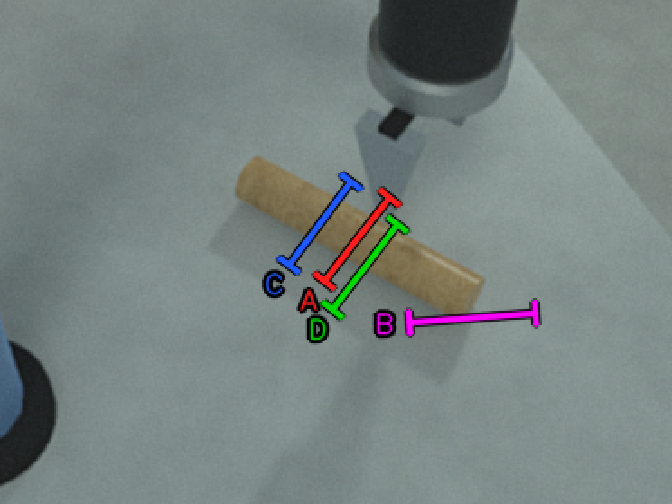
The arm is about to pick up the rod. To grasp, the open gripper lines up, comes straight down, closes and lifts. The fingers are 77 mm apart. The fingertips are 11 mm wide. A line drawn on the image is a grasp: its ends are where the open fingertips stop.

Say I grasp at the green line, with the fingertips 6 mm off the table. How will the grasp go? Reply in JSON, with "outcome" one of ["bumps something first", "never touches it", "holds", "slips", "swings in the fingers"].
{"outcome": "holds"}
